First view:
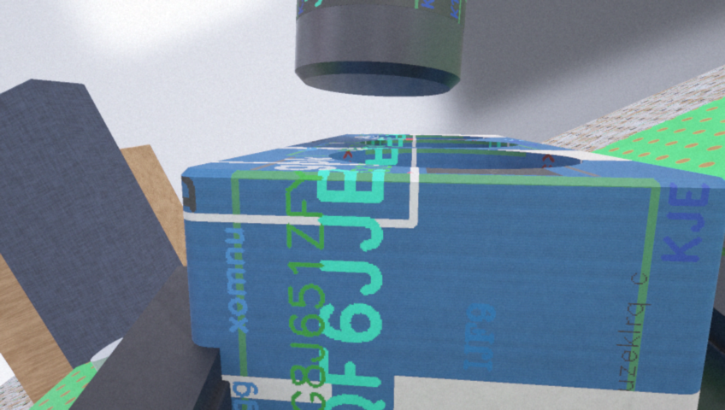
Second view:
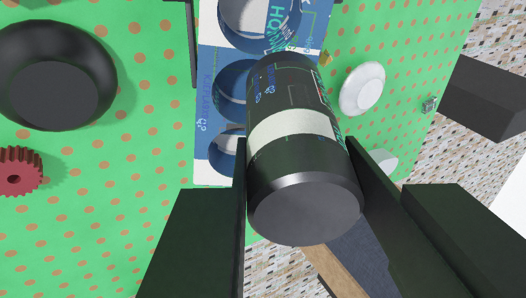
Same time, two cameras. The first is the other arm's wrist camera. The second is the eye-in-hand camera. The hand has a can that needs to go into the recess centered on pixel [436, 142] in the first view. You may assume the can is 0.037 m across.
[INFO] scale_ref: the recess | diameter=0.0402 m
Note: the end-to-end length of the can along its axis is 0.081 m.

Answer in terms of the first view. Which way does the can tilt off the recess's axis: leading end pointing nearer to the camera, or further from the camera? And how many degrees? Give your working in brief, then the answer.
If it were straight, the can would be seen about 94° from end-on
It's seen about 98° from end-on
Its back end leans 98 - 94 = 4° further from the camera, so its leading end points nearer to the camera
=> 4° nearer
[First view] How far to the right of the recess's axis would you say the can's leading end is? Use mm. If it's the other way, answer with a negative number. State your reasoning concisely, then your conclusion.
Leading end at (376, 87), recess at (436, 142)
Gap along the axis ≈ 13.0 mm
Pushed straight in, it lands at (375, 145)
Its miss has a component of 60.7 px to the left
Scale that way ≈ 4.1 px/mm
Offset = 60.7 / 4.1 = 14.8 mm
=> -14.8
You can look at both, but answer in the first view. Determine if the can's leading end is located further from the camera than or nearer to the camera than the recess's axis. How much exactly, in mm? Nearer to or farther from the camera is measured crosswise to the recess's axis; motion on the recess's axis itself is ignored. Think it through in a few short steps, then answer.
The first view: leading end at (376, 87), recess at (436, 142)
The second view: leading end at (283, 84), recess at (248, 94)
Let g be the gap along the axis, d the offset away from the first view's camera, and s the offset to the right in the first view
s ≈ -14.8 mm
In the first view it looks 12.3 mm out along the axis: 1.0 g + 0.05 d = 12.3
In the second view it looks -3.0 mm out along the axis: 0.47 g + 0.86 d - 0.2 s = -3.0
Solving: g = 13.0 mm, d = -14.0 mm
=> 14.0 mm nearer
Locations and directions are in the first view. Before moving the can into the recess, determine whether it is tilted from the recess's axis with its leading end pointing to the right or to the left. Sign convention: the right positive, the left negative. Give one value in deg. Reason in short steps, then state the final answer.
Leading end at (376, 87)
10 mm back along its center line: (379, 41)
If it were straight, that would be at (377, 40)
The difference has a component of 1.8 px to the right
At about 4.48 px/mm, that's 1.8 / 4.48 = 0.4 mm
Its back end leans asin(0.4 / 10) = 2° that way, so its leading end points to the left
=> -2
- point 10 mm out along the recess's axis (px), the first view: (438, 103)
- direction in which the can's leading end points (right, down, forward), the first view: [-0.05, 0.99, 0.11]
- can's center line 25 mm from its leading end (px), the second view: (288, 113)
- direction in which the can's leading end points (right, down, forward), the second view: [-0.05, -0.66, 0.75]
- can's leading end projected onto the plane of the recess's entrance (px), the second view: (279, 72)
